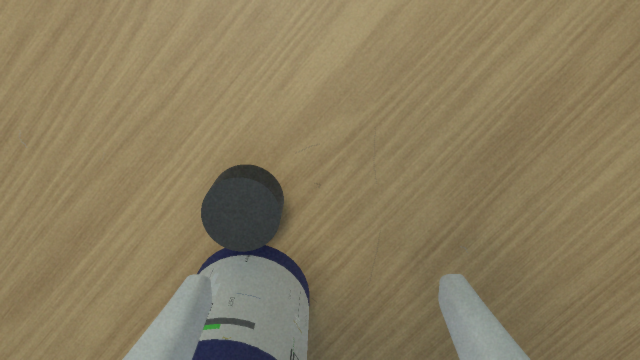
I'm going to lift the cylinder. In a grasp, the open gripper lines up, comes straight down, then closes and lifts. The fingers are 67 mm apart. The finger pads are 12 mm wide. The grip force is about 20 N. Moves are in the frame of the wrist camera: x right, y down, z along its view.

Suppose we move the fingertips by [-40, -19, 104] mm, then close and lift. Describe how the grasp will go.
It's held firmly, and lifts cleanly.

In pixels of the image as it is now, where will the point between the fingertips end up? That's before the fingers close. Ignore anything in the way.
[242, 207]

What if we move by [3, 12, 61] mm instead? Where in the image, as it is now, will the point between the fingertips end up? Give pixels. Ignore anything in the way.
[331, 286]

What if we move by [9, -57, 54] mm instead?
[346, 118]

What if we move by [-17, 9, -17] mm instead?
[261, 337]
